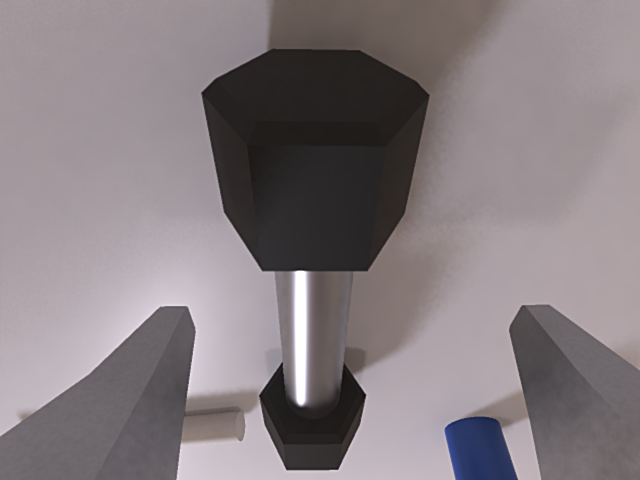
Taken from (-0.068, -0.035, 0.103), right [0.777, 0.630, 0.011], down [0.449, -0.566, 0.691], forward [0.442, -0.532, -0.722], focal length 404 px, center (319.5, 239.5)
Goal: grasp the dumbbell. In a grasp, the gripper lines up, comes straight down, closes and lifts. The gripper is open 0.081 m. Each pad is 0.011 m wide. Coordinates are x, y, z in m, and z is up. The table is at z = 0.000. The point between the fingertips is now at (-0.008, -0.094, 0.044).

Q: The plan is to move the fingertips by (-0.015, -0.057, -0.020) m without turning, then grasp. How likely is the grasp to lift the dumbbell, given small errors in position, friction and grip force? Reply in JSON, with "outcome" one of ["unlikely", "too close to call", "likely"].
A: {"outcome": "unlikely"}

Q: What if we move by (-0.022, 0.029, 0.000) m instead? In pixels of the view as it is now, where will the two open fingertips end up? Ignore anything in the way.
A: (154, 202) and (585, 201)

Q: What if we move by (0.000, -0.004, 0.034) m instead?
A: (144, 473) and (562, 469)

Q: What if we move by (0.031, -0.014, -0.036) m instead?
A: (274, 284) and (494, 283)

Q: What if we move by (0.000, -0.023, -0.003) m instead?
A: (157, 345) and (440, 343)

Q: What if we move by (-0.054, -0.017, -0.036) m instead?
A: (11, 165) and (304, 165)

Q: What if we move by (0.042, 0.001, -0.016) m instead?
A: (323, 322) and (573, 321)
